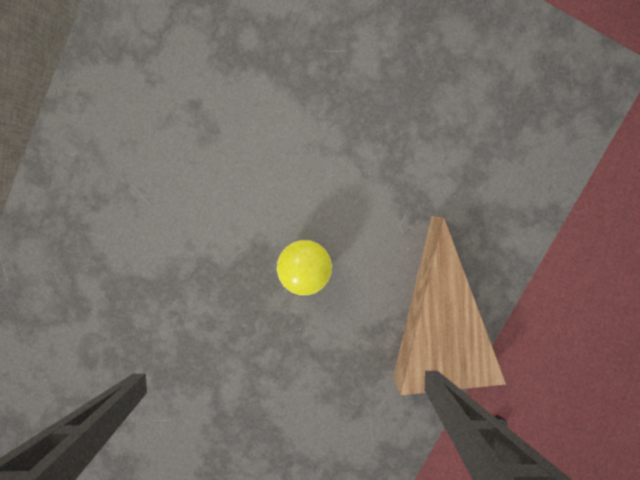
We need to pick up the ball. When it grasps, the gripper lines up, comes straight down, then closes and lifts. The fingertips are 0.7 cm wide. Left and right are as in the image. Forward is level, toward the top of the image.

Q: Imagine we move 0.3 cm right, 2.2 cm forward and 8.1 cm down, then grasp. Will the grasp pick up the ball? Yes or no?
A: No

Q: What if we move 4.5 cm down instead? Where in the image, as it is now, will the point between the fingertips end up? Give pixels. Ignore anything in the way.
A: [294, 328]

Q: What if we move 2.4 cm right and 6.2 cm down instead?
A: [343, 314]

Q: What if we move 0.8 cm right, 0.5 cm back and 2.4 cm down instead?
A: [311, 361]

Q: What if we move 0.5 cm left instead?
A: [270, 381]

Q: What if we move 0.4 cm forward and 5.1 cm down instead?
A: [295, 315]

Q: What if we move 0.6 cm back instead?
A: [286, 399]

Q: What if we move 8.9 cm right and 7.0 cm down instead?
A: [459, 309]
